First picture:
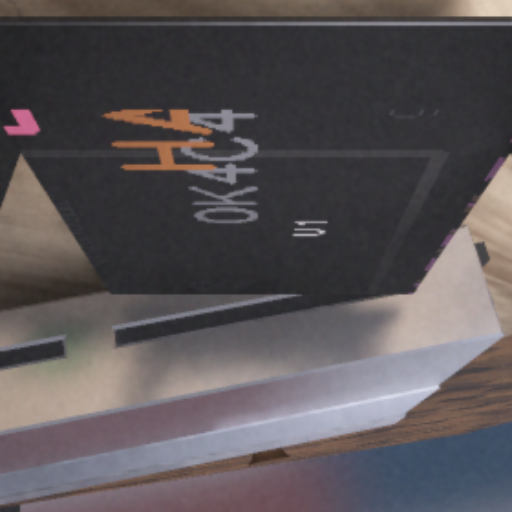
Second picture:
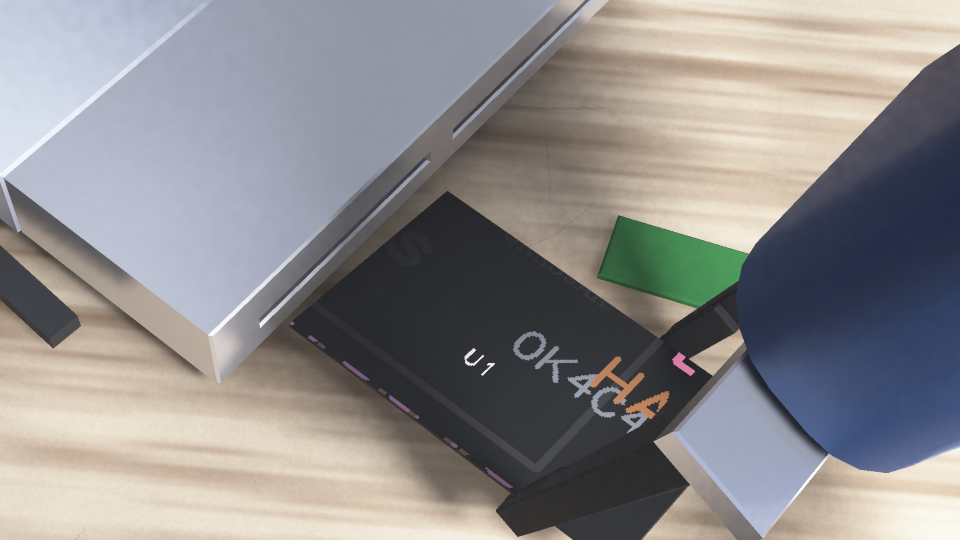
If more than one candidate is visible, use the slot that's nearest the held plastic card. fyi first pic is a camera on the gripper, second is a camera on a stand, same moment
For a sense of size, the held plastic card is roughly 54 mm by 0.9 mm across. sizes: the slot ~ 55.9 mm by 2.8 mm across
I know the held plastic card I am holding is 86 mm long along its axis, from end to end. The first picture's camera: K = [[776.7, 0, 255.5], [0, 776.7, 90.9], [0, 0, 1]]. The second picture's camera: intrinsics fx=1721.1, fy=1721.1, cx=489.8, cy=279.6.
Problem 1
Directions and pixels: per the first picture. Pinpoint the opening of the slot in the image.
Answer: x=265, y=308

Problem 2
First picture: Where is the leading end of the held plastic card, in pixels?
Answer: x=261, y=291

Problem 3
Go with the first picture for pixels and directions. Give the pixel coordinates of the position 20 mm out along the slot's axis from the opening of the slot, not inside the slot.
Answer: x=266, y=278

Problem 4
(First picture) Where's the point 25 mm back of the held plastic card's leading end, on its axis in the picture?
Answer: x=263, y=248

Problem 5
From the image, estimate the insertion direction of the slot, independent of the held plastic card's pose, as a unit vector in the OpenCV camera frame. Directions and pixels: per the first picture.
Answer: [0.00, 0.49, 0.87]

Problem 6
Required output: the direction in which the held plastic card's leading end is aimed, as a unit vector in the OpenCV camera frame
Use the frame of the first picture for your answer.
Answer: [0.00, 0.49, 0.87]

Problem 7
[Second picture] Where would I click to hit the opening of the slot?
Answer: x=347, y=237

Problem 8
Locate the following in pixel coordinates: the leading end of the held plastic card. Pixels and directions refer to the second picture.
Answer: x=370, y=255

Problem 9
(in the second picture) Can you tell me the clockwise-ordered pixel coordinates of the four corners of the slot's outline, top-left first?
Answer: x=260, y=318, x=428, y=154, x=428, y=161, x=261, y=324

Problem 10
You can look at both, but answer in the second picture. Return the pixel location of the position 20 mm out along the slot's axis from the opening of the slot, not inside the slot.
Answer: x=417, y=287

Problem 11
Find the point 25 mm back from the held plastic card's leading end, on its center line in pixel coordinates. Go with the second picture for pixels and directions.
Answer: x=459, y=319

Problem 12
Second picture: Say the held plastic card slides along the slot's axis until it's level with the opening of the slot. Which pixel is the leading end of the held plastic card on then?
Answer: x=349, y=239

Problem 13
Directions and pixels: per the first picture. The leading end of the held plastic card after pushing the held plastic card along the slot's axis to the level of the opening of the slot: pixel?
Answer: x=261, y=300

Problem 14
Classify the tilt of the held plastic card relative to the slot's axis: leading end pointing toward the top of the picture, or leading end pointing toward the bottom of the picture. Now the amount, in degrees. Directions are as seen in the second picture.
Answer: 0°

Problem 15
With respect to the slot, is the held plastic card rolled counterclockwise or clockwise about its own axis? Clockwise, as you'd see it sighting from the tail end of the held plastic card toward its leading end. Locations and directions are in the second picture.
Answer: Clockwise

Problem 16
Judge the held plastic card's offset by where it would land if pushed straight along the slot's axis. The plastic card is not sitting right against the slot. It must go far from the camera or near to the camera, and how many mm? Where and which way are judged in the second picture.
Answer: Near to the camera, by 2 mm.

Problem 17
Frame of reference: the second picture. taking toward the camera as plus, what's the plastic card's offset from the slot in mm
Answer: -2 mm

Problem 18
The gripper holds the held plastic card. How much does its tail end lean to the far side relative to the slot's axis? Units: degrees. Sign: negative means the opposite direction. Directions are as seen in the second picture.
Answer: 0

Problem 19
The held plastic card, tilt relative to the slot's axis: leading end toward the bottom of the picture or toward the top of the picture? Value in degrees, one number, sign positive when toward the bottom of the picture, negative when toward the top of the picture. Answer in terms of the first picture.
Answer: 0

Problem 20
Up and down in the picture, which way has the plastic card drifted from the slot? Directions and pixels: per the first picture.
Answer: Up
